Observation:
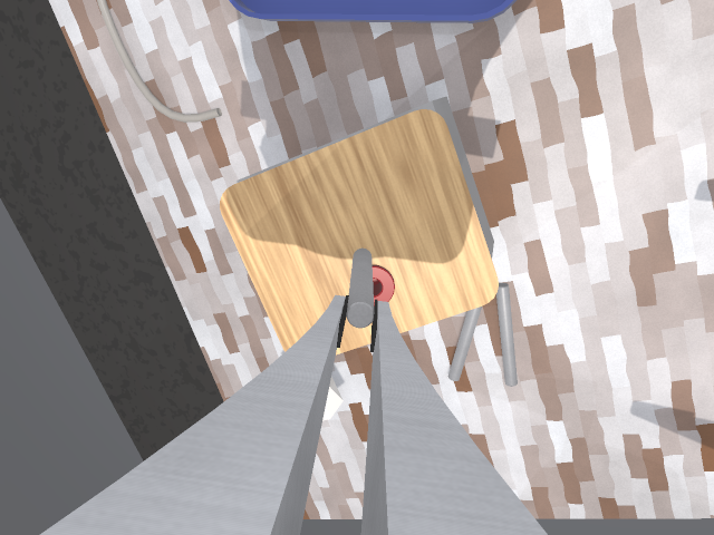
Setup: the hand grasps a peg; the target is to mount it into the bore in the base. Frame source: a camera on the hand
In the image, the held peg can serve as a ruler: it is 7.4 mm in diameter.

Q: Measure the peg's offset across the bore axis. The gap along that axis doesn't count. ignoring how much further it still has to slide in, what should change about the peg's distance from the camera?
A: make it farther
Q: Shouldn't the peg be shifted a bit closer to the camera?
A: No
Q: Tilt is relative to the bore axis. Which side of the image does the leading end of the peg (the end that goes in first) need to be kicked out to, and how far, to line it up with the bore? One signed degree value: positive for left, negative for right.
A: -1.8°
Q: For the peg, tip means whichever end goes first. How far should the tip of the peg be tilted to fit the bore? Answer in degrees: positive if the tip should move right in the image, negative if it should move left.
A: +1.8°
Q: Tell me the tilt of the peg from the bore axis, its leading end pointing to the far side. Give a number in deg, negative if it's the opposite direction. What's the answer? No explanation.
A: 1.3
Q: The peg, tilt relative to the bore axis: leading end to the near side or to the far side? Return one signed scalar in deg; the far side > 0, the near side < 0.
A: 1.3
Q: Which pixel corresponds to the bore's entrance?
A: (372,287)
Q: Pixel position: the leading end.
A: (362,257)
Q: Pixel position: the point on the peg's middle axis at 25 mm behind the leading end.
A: (361,274)
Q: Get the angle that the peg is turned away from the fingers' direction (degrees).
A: 1.9°
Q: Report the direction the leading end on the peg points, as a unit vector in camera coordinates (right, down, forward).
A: [0.03, -0.25, 0.97]
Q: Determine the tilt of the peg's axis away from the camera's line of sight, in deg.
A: 13.5°
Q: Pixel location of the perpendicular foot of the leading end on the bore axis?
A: (372,288)
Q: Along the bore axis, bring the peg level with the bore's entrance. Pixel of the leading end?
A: (362,256)
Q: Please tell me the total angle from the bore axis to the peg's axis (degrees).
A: 2.2°
